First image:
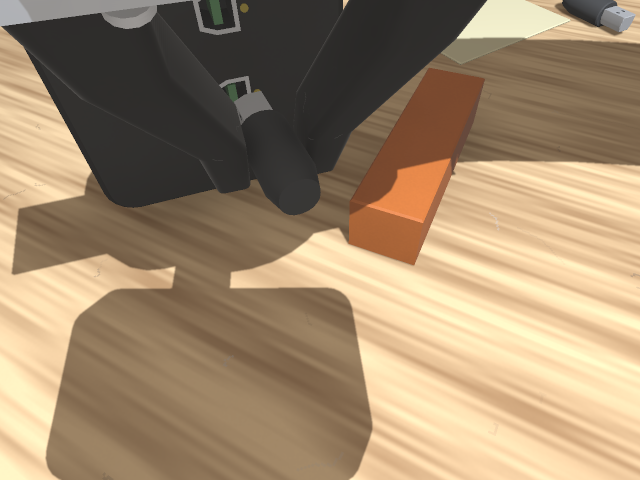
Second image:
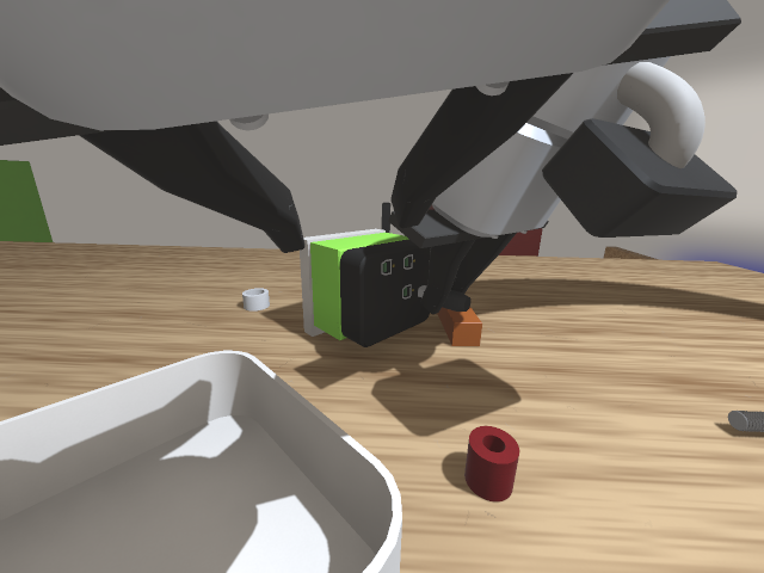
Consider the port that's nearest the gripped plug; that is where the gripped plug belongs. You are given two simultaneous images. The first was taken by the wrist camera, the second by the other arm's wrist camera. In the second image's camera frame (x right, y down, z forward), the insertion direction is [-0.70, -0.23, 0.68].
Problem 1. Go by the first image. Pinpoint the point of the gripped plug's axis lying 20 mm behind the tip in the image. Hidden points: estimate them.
(274, 151)
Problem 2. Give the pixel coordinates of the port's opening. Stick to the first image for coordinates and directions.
(233, 96)
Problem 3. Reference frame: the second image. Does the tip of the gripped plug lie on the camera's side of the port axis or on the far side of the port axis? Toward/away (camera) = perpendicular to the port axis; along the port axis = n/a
Far side
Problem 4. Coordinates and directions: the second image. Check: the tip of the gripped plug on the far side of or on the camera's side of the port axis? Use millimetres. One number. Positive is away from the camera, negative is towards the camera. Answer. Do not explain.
0.9
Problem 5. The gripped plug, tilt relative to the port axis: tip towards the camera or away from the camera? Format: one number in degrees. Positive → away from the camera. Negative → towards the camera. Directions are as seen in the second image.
-4
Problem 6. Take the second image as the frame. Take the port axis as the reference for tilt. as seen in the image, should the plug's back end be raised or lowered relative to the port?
it should be lowered.
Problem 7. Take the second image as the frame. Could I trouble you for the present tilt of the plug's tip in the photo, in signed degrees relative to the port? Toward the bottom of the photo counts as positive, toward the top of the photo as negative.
+2°
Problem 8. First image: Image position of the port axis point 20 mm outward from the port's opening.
(249, 138)
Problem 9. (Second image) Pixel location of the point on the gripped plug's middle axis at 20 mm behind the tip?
(444, 298)
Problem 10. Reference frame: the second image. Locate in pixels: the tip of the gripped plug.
(420, 291)
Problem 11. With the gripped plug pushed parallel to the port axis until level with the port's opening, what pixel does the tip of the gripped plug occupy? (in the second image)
(409, 287)
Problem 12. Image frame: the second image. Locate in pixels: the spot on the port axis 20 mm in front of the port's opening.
(428, 299)
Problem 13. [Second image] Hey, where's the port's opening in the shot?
(406, 292)
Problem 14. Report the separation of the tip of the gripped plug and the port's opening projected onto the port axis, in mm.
11.1
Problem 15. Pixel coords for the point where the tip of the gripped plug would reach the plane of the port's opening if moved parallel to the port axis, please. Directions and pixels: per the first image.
(240, 85)
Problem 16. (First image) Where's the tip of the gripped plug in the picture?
(249, 107)
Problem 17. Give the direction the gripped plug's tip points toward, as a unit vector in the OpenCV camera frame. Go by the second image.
[-0.76, -0.20, 0.62]
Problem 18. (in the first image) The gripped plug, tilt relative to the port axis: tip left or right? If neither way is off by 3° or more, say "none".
Left
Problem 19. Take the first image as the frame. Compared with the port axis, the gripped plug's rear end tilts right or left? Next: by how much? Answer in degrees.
4° right
